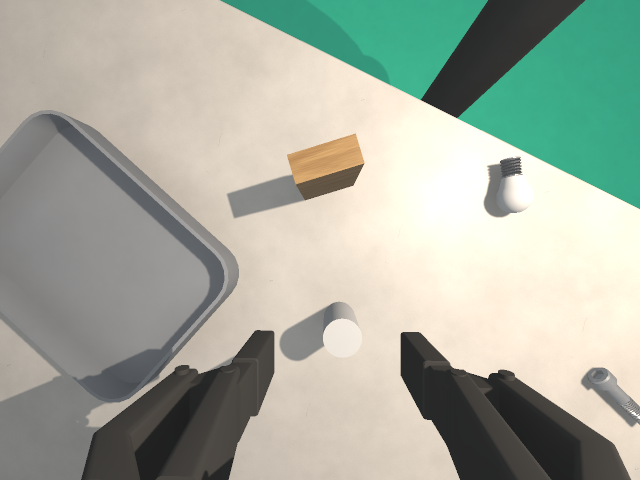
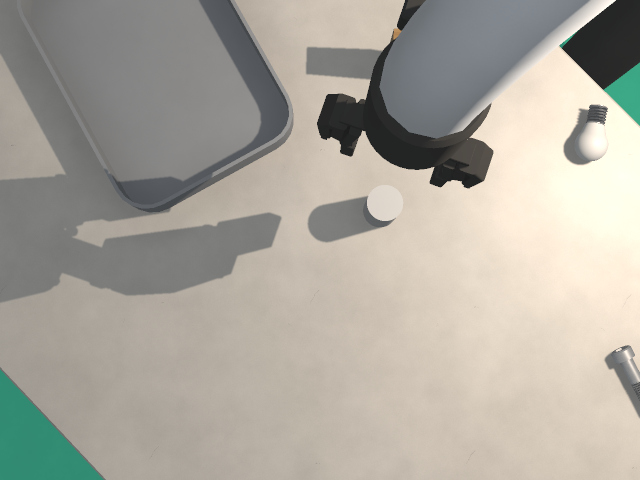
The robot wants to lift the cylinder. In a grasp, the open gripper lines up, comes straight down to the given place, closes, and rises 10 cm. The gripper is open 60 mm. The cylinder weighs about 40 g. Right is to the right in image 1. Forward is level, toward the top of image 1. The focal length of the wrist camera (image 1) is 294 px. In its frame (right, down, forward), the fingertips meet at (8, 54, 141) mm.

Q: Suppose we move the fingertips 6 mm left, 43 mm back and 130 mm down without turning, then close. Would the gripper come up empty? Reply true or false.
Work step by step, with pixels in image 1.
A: Open fingertips: (293, 343) and (357, 344)
Their height above the table: 19 mm
Way in: clear.
The fingers overlap it by 42 mm from their tips.
They only catch its edge, so the first finger pushes it aside.
Answer: true
